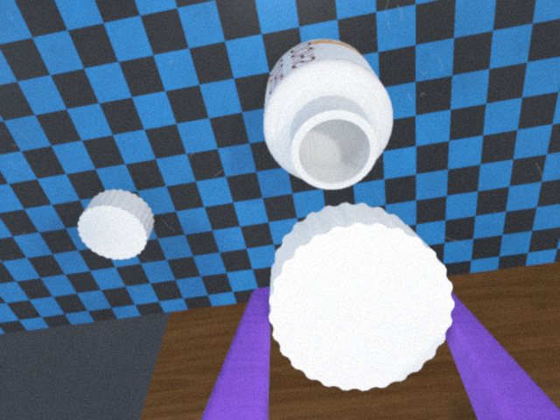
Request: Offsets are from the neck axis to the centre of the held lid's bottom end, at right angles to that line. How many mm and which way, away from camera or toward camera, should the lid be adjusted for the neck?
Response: 1.5 mm toward the camera.

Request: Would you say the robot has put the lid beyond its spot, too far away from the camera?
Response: Yes

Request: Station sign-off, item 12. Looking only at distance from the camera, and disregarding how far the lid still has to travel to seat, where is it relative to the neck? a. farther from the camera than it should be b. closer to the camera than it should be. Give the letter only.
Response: a

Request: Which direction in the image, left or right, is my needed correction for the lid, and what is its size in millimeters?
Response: Right, 4.3 mm

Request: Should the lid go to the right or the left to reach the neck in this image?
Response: The right

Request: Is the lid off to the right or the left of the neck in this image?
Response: The left

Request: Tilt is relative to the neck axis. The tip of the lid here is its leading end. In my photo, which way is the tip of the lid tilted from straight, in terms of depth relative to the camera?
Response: Away from the camera

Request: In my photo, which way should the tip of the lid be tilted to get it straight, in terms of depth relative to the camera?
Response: Toward the camera

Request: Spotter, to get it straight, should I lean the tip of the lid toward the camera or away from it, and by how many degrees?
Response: Toward the camera, 18.5°

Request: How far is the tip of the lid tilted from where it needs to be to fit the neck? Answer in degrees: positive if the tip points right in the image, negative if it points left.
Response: -4.5°

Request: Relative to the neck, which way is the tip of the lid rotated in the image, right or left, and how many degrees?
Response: Left, 4.5 degrees

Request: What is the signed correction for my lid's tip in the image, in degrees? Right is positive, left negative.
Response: 4.5°
